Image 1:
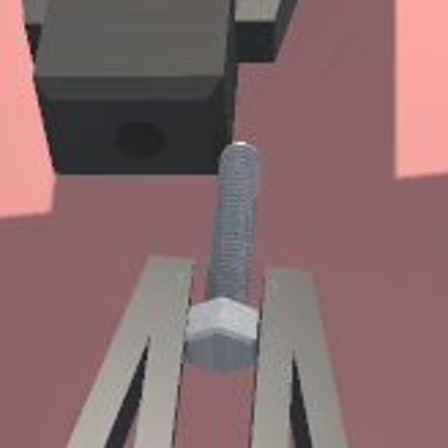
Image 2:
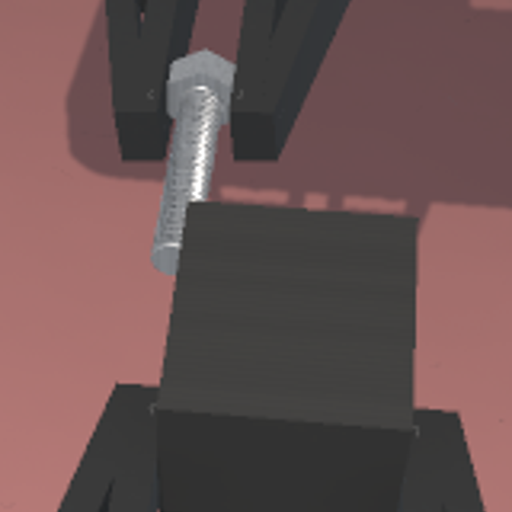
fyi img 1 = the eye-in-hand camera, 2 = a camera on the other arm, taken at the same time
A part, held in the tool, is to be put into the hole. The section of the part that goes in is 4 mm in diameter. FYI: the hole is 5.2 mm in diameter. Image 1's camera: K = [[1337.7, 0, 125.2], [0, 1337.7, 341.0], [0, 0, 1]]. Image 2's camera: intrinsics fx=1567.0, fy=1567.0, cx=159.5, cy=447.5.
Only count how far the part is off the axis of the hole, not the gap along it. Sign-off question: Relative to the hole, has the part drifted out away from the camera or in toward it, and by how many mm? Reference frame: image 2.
Out away from the camera, 2.6 mm
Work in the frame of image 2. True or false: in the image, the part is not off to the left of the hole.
False
